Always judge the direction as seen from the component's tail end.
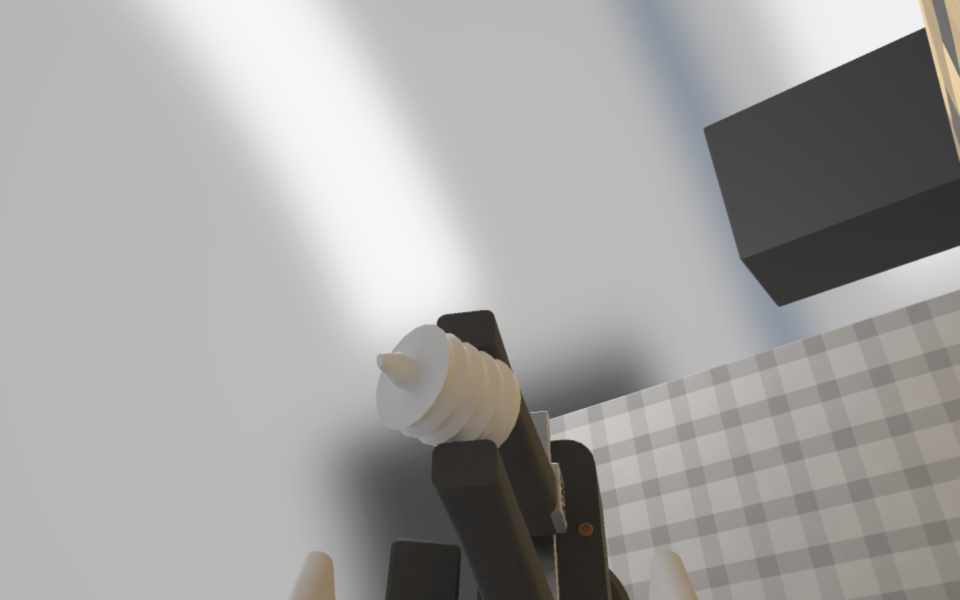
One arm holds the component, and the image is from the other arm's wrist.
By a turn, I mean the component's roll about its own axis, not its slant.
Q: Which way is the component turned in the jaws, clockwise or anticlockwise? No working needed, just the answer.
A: Clockwise
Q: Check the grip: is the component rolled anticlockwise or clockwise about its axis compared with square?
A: Clockwise
